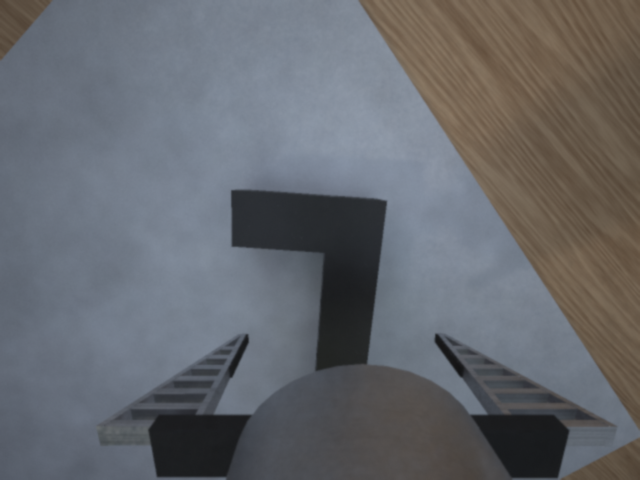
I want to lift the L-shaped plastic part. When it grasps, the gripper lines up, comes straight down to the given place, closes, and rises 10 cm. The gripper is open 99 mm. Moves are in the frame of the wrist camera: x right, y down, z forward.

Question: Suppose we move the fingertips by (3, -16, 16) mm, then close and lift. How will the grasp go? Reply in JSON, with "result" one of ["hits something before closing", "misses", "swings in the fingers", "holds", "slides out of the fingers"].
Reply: {"result": "holds"}

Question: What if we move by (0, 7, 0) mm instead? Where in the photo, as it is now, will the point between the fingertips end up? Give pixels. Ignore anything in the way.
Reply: (341, 350)

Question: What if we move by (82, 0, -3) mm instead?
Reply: (499, 339)

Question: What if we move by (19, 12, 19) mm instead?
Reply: (369, 345)

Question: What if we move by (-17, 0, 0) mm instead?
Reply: (309, 337)

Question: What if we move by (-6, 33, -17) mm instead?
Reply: (331, 421)
